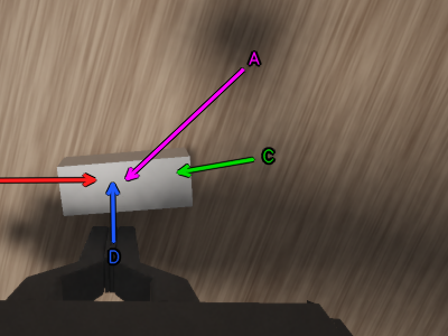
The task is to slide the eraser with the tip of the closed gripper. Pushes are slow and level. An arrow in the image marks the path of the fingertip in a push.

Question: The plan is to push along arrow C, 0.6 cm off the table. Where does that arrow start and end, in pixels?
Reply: From [252, 159] to [179, 172]

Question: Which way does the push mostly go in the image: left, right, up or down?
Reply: left

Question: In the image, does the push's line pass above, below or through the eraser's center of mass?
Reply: Through it

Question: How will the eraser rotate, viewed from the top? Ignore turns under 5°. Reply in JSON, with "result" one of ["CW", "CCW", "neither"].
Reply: {"result": "neither"}
